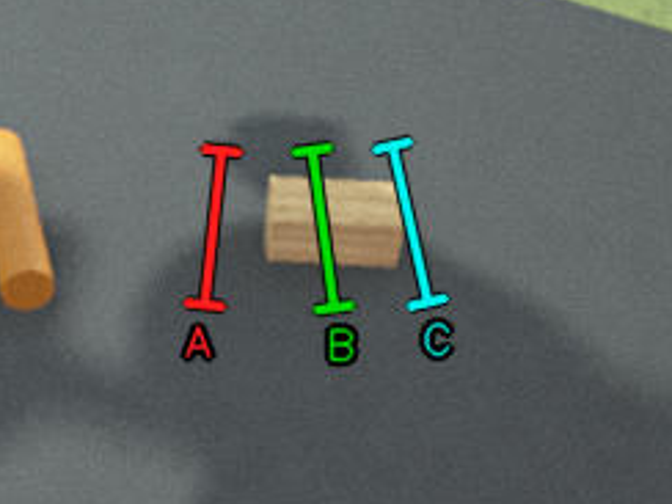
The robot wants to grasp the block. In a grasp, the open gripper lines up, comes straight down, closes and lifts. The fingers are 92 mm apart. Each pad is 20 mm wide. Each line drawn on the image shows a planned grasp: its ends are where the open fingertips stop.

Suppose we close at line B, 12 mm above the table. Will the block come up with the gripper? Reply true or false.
true
